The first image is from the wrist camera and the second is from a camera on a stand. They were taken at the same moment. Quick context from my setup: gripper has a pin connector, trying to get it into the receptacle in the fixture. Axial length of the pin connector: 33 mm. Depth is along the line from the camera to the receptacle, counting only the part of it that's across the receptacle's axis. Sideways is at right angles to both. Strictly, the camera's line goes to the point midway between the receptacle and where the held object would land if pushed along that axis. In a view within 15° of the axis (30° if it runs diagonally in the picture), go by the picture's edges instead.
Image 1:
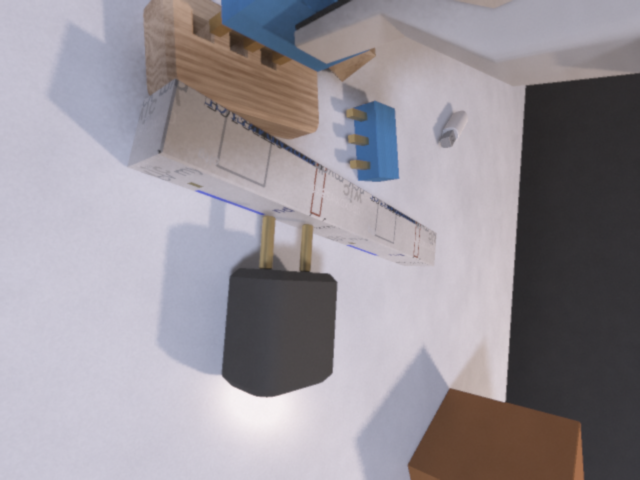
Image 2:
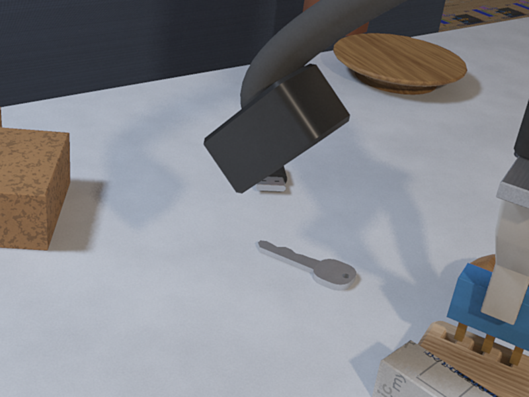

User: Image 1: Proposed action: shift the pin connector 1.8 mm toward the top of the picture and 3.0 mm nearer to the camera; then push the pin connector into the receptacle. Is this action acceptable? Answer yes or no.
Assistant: Yes. It's already straight, so go ahead.
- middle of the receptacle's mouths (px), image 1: (238, 43)
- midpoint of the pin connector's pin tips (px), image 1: (248, 44)
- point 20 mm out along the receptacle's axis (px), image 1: (283, 13)
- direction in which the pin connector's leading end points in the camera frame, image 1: [-0.76, 0.00, 0.65]
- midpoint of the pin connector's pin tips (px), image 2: (486, 349)
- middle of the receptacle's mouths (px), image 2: (477, 347)
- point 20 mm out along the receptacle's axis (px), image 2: (489, 310)
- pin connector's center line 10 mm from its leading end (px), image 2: (492, 331)
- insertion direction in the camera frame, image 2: [-0.11, 0.86, 0.50]
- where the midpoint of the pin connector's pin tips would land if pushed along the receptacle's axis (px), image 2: (486, 350)
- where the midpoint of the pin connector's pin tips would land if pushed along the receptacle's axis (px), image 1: (247, 45)
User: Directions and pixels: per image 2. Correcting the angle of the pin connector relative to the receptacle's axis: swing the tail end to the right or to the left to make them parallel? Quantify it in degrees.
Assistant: left, 1°
